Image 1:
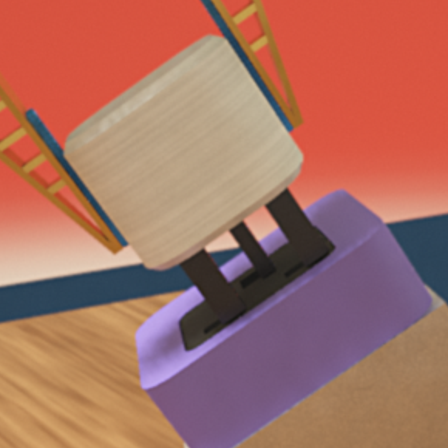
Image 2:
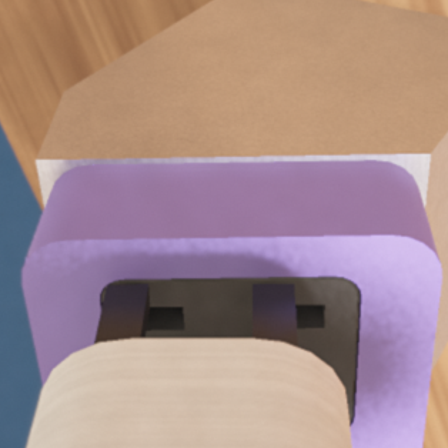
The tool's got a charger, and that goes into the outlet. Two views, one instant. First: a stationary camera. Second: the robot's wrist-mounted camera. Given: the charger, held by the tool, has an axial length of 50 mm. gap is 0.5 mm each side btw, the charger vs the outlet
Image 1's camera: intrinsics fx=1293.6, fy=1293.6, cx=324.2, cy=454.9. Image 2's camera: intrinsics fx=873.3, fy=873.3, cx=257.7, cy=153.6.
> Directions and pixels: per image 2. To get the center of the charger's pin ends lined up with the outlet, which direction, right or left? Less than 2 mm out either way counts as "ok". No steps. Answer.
Right

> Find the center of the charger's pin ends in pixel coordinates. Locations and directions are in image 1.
(272, 278)

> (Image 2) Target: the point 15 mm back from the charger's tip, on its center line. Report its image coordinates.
(198, 411)

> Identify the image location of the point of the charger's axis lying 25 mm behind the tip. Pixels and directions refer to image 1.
(207, 186)

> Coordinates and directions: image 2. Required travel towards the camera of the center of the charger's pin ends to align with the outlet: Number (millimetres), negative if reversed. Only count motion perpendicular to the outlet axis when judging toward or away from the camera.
-5.2

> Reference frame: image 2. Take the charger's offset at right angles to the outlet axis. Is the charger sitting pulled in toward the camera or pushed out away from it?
Pulled in toward the camera, 5.2 mm.

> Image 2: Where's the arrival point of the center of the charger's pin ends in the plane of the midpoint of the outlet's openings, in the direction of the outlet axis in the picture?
(203, 336)

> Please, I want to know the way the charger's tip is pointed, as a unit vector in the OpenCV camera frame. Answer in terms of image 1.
[0.55, 0.76, 0.35]

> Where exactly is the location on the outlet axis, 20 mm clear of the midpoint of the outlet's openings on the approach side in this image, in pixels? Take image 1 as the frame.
(203, 214)

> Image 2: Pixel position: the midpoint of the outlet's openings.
(233, 361)

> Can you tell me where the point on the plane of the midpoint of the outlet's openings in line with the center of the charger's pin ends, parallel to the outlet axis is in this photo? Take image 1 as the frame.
(272, 279)

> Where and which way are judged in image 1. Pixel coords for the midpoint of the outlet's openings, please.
(253, 286)

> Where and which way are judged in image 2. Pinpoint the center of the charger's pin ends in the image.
(203, 337)

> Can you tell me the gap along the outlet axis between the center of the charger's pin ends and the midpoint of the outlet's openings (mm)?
0.3
